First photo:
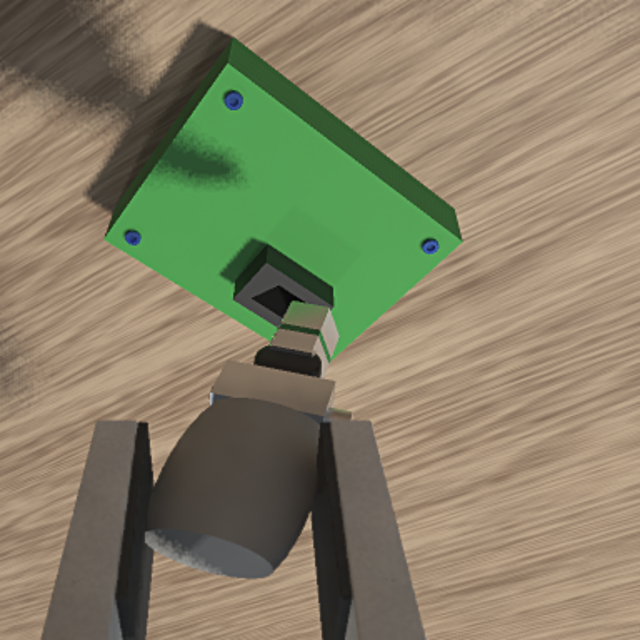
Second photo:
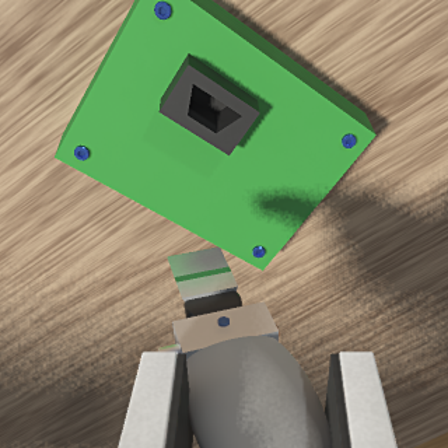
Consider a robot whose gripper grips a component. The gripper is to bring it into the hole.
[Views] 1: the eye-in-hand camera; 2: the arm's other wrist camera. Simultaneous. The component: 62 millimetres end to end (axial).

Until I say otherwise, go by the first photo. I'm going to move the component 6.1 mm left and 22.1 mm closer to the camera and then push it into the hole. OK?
Not yet. That move goes the wrong way. Tilt the component's back end 13.5 degrees right and 3.5 degrees farther from the camera, pivoting on its leading end. Roll it 36.1 degrees clockwise, as seen from its back end. Shift the component 6.1 mm left and 22.1 mm farther from the camera. Then slide it straight in.
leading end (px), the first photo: (310, 316)
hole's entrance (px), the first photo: (283, 303)
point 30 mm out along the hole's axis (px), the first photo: (279, 385)
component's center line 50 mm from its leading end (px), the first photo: (232, 494)
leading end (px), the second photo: (194, 261)
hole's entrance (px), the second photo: (209, 112)
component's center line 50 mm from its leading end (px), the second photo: (259, 420)
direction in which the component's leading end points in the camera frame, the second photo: [-0.32, -0.66, 0.68]
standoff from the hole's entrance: 33.5 mm
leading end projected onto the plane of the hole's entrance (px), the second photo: (194, 192)
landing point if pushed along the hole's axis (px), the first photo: (311, 226)
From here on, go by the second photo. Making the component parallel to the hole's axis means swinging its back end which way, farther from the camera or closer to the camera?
closer
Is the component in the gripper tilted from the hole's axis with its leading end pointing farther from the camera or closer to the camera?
closer
